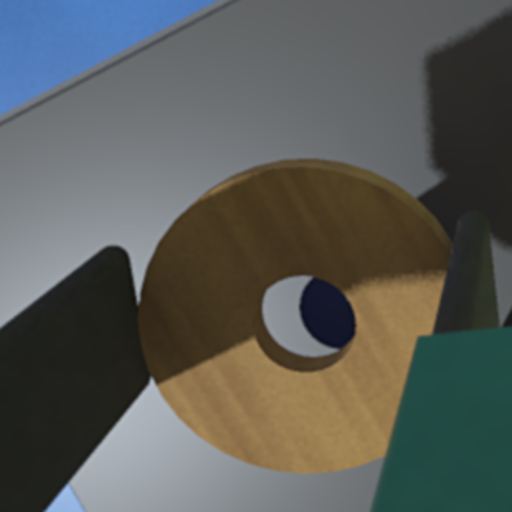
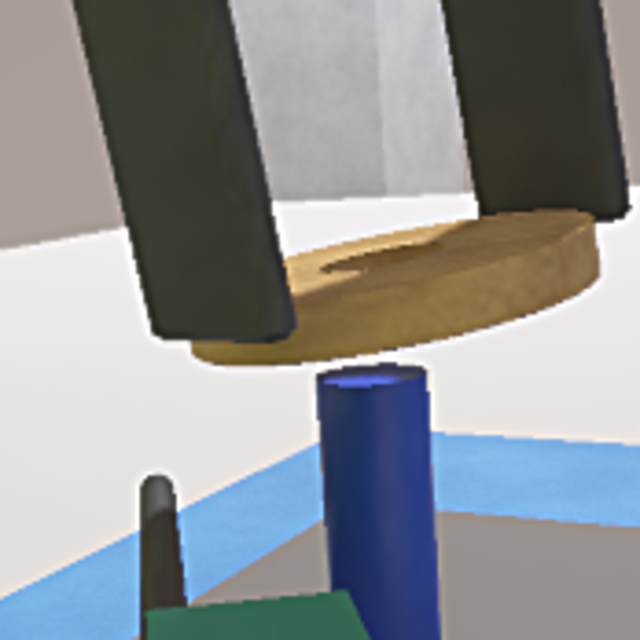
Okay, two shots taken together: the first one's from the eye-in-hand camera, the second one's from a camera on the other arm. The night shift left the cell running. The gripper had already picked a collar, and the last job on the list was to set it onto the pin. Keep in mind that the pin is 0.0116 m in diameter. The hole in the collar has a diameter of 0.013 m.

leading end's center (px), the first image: (312, 310)
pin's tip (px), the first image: (340, 309)
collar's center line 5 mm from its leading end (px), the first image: (305, 323)
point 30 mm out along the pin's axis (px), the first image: (263, 383)
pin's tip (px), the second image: (371, 373)
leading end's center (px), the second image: (391, 310)
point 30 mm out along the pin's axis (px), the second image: (353, 71)
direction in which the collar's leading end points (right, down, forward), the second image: [0.21, 0.95, 0.23]
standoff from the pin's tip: 6 mm
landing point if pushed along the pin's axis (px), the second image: (395, 372)
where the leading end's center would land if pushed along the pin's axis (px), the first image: (327, 297)

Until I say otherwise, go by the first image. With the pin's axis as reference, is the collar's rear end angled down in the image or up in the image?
down

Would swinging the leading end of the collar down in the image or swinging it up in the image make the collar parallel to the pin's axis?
down

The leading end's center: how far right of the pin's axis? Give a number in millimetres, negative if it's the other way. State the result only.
-2

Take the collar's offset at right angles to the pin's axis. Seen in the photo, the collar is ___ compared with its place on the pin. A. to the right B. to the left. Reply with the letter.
B

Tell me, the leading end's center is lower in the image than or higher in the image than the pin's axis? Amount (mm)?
higher, 2 mm

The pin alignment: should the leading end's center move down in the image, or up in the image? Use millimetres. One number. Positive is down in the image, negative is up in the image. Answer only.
+2
